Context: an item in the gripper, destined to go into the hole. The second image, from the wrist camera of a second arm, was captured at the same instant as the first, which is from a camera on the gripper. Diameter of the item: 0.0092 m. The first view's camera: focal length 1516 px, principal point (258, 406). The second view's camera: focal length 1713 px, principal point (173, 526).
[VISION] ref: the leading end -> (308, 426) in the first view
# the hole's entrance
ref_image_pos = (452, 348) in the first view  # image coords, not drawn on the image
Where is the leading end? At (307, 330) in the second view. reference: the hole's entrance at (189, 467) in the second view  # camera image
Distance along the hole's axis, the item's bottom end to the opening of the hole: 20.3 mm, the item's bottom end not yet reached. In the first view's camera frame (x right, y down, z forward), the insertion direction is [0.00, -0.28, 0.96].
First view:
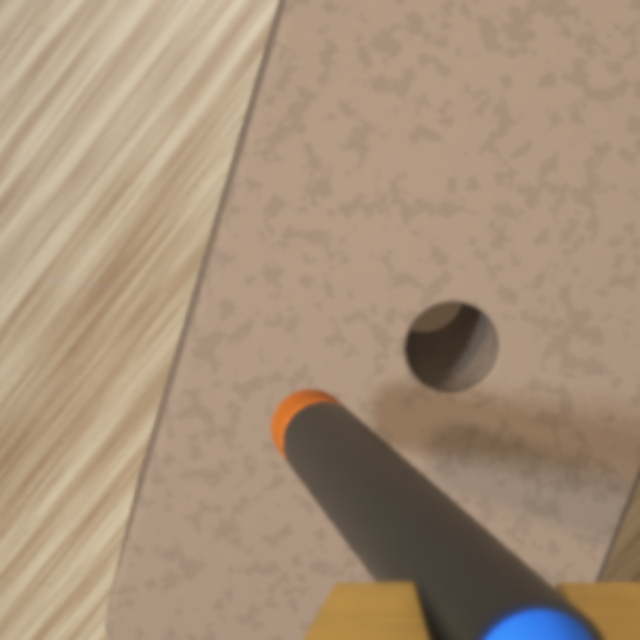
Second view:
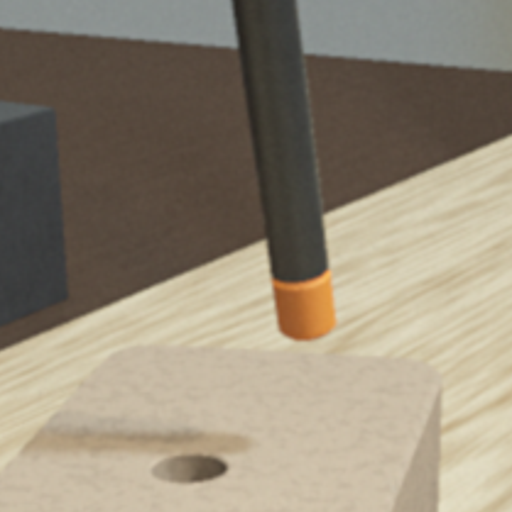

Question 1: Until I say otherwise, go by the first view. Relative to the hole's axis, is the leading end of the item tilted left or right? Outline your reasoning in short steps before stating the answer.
Leading end at (308, 426)
50 mm back along its center line: (399, 524)
If it were straight, that would be at (327, 594)
The difference has a component of 89.8 px right
At about 11.68 px/mm, that's 89.8 / 11.68 = 7.7 mm
Its back end leans asin(7.7 / 50) = 9° that way, so its leading end points left
So: left
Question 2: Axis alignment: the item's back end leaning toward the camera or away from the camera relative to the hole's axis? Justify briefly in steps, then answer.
Leading end at (308, 426)
50 mm back along its center line: (399, 524)
If it were straight, that would be at (327, 594)
The difference has a component of 43.1 px toward the camera
At about 10.91 px/mm, that's 43.1 / 10.91 = 4.0 mm
Its back end leans asin(4.0 / 50) = 5° that way, so its leading end points away from the camera
So: toward
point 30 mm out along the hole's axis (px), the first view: (486, 413)
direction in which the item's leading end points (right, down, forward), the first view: [-0.12, -0.15, 0.98]
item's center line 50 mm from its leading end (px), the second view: (265, 11)
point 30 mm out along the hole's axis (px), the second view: (181, 284)
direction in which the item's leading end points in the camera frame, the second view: [0.16, 0.83, 0.53]
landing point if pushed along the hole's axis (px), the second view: (308, 451)
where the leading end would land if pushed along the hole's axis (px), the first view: (303, 381)
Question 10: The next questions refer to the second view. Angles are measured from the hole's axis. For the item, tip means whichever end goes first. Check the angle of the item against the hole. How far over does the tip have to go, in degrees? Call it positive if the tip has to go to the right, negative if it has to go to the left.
-7°
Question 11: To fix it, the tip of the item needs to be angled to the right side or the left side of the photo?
It needs to be angled to the left side.
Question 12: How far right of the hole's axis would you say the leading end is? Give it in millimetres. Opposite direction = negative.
19.1
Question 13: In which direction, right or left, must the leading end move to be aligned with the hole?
left
